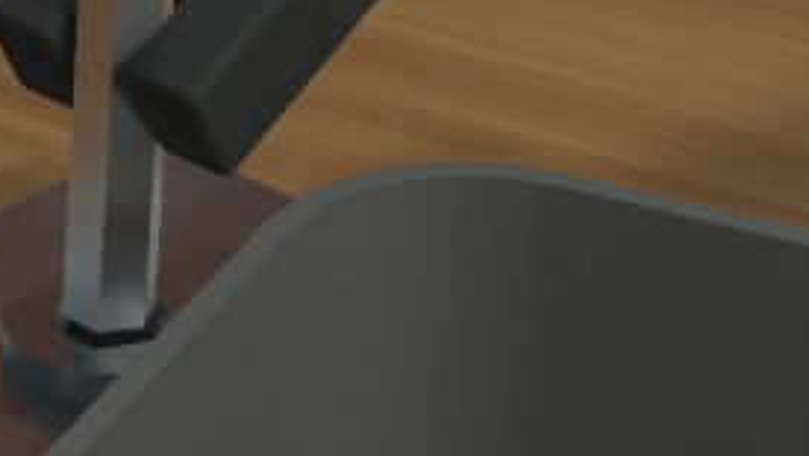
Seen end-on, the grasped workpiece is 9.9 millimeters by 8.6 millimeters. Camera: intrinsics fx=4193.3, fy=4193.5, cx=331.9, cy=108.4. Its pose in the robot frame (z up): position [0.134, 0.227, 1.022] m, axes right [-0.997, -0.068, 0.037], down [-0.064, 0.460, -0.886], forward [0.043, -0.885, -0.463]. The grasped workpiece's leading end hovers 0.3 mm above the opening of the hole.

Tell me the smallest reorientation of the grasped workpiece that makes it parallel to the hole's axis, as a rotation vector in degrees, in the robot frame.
[-1, 2, 0]
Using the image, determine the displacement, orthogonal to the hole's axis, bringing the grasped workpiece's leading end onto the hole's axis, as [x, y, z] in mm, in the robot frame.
[-0.2, 0.1, 0.0]
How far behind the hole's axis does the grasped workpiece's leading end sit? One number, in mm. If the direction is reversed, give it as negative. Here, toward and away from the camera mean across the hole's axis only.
0.2
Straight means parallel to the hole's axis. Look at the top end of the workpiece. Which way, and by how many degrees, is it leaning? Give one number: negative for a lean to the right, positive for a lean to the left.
-2.1°
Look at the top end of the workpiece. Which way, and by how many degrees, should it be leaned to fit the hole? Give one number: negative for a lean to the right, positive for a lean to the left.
+2.1°
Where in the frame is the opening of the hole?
[110, 317]
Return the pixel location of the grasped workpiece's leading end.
[108, 314]
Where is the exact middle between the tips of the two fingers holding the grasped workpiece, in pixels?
[103, 94]
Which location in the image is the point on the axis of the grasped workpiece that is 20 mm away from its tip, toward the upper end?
[118, 141]
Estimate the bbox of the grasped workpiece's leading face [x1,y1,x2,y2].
[69, 295, 147, 333]
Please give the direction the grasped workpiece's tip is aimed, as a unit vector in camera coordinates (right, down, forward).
[-0.07, 0.89, 0.45]
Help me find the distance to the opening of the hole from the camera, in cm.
43.0 cm
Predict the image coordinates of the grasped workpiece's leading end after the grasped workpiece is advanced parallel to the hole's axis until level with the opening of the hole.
[108, 316]
